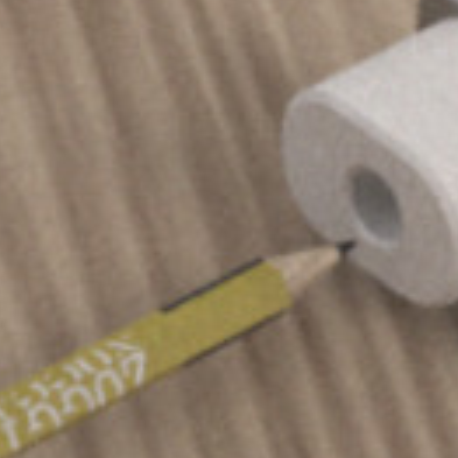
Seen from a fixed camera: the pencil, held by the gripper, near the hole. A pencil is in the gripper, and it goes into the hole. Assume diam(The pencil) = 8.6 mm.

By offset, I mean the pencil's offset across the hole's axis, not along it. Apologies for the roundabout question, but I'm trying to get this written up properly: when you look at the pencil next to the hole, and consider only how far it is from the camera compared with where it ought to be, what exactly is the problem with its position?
It's too far from the camera
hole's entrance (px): (372, 207)
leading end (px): (354, 242)
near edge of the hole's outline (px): (391, 197)
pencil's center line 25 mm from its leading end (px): (209, 319)
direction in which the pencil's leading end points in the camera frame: [0.80, -0.44, 0.42]
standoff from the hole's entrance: 2.9 mm
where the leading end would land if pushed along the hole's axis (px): (370, 234)
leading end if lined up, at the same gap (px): (356, 216)
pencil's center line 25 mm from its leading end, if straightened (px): (209, 319)
